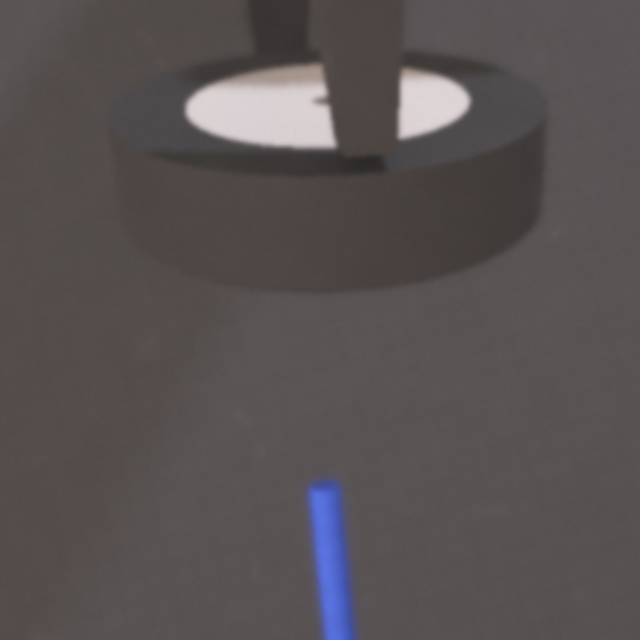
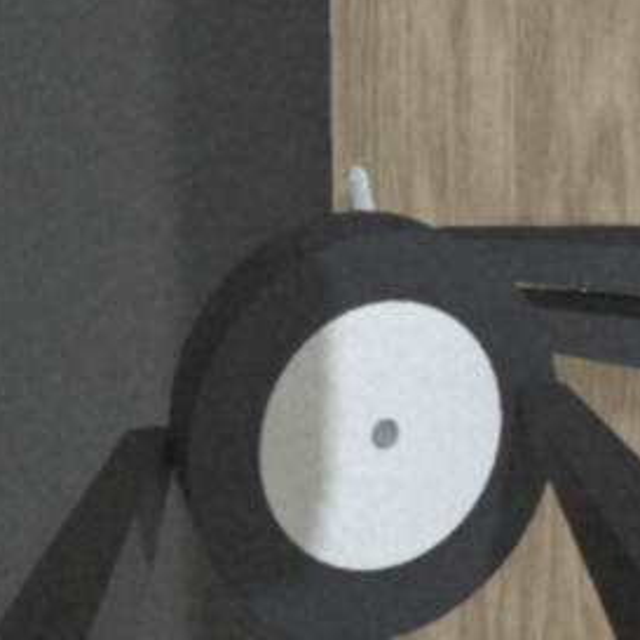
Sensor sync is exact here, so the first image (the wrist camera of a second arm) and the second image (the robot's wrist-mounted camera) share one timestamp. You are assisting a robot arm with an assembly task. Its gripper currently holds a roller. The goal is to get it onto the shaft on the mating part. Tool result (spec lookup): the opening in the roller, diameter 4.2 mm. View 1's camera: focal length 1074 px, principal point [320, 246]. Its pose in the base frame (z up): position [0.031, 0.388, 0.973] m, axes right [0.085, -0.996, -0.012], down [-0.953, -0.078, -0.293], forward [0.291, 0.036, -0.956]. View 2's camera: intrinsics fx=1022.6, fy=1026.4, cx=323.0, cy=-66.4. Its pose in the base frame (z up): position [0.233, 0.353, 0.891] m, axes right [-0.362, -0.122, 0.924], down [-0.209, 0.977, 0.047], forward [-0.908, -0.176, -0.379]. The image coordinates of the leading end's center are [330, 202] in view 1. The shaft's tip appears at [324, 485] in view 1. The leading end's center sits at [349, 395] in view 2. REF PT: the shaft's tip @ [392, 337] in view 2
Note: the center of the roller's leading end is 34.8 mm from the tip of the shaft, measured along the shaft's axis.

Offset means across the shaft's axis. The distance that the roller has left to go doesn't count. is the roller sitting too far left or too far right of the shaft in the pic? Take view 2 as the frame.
too far left

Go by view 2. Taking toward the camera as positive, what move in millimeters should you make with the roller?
-6.7 mm

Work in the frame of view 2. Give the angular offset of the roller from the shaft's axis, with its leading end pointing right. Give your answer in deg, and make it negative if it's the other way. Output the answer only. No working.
-18

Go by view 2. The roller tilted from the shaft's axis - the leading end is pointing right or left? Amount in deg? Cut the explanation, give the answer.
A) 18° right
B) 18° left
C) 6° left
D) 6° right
B

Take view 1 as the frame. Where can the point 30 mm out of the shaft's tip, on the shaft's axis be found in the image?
[300, 250]

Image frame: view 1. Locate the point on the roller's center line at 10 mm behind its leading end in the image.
[328, 129]

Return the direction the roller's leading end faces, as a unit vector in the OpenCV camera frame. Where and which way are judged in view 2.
[-0.33, 0.04, 0.94]

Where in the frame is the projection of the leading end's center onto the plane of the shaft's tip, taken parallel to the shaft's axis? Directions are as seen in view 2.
[340, 309]

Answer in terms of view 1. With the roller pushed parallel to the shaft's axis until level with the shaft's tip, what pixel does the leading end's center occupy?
[356, 457]
